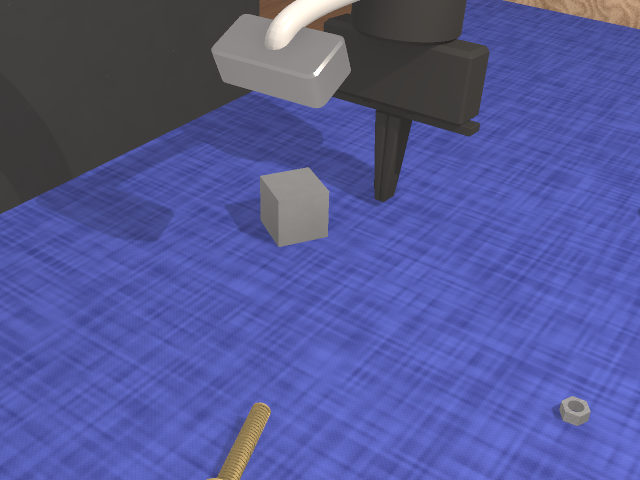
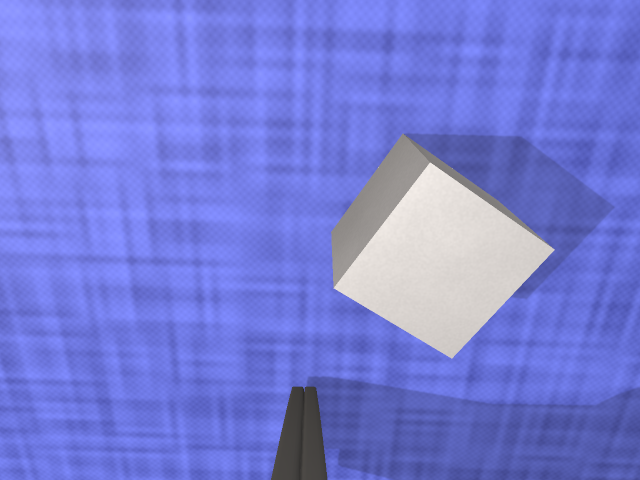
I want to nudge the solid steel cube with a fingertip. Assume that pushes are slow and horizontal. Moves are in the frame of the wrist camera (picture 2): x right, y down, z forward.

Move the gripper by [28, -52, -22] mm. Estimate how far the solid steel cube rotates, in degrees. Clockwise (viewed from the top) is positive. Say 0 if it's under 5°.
0

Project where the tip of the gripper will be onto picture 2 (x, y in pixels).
[396, 249]

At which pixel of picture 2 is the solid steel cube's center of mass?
[425, 239]

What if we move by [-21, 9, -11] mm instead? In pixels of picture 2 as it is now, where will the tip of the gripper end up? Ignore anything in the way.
[235, 439]
